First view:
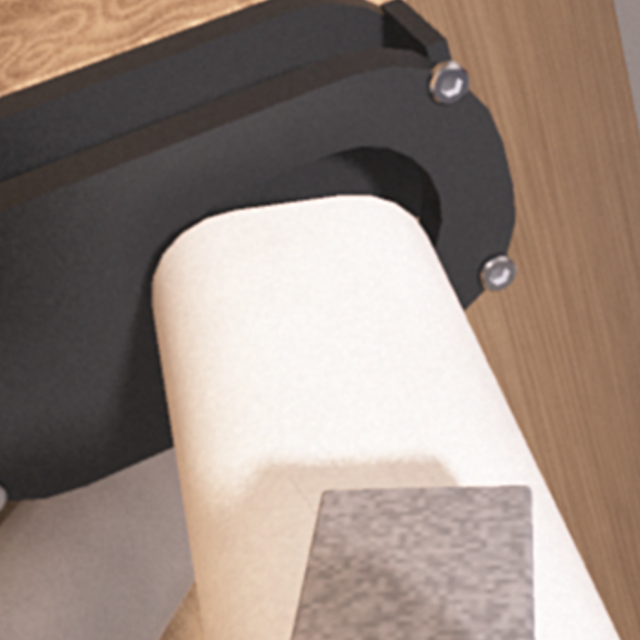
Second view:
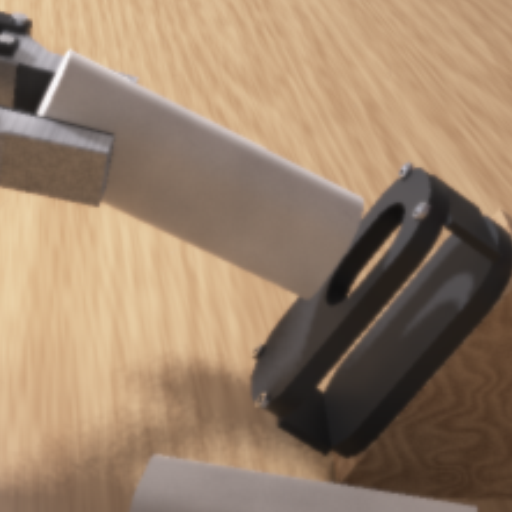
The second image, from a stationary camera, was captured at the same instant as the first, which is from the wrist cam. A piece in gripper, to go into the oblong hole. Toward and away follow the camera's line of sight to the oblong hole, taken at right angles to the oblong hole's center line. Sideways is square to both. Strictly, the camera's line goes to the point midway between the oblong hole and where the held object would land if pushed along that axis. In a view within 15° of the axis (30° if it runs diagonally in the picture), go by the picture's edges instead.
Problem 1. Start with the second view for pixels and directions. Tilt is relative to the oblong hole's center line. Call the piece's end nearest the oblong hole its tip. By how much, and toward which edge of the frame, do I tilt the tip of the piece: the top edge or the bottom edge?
8° toward the bottom edge
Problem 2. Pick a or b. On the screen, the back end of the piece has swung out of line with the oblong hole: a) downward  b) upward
a
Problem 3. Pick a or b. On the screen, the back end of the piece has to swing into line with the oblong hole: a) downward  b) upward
b
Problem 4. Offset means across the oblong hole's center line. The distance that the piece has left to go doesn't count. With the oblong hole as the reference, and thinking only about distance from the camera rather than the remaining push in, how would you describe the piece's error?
Further from the camera than the target
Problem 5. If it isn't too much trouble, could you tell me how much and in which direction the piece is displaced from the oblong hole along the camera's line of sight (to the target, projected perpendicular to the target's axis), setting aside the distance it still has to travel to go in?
3 mm away from the camera
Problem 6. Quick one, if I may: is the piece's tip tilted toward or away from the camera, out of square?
Toward
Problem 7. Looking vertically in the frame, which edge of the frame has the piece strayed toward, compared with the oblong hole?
The bottom edge
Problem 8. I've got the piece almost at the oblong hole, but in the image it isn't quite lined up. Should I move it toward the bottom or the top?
top
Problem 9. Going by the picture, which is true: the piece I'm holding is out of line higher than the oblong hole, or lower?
lower
